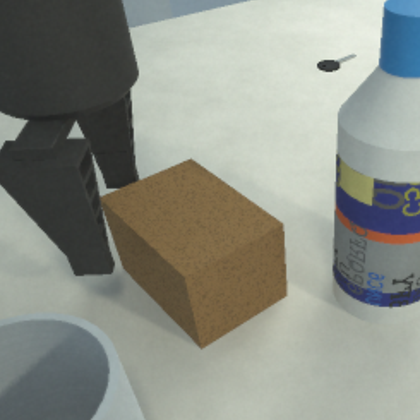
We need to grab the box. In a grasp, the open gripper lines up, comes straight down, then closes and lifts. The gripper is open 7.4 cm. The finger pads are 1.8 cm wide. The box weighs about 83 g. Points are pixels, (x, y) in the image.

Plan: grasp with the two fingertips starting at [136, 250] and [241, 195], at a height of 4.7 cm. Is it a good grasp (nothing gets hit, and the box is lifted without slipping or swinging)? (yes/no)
yes
